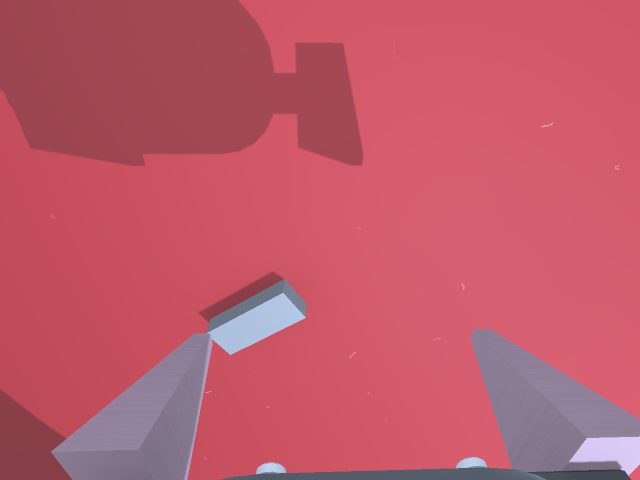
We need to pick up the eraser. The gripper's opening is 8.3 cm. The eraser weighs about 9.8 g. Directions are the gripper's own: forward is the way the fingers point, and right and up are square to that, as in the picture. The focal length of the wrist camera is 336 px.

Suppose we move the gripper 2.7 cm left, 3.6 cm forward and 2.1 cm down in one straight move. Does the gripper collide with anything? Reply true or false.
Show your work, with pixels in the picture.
Path of the gripper's tip: (343, 335) to (272, 309)
Height above the table: 6.8 cm to 3.2 cm
Nothing is in the way.
Answer: false
